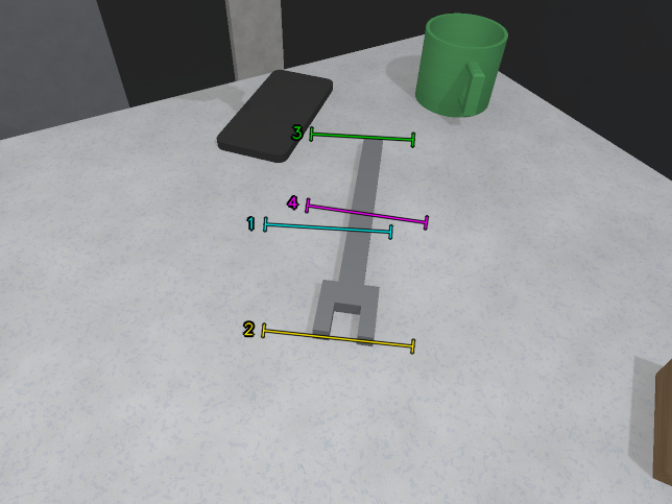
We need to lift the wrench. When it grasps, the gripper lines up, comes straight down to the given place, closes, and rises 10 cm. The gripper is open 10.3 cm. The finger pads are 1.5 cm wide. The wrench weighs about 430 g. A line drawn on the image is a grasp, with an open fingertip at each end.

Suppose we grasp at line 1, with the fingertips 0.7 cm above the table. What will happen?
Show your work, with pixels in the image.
Open fingertips: (265, 224) and (390, 232)
Way in: clear.
The fingers overlap it by 0.4 cm from their tips.
Width at the pads: 1.9 cm
Once gripped, the pads press on it head-on.
Weight: about 430 g
Center of mass: (359, 230), 0.1 cm horizontally from the middle of where it's gripped
The pads can hold that.
Answer: It's held firmly, and lifts cleanly.
